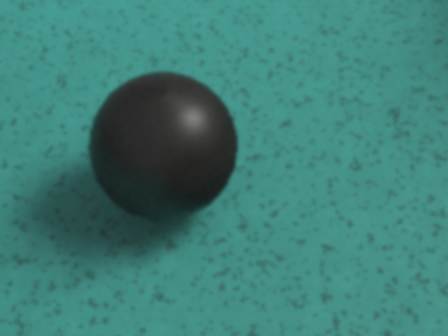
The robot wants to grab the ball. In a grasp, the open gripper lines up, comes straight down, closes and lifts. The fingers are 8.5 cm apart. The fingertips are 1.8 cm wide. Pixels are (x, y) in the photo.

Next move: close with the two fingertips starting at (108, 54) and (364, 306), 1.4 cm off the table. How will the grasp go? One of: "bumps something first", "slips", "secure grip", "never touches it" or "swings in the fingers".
secure grip
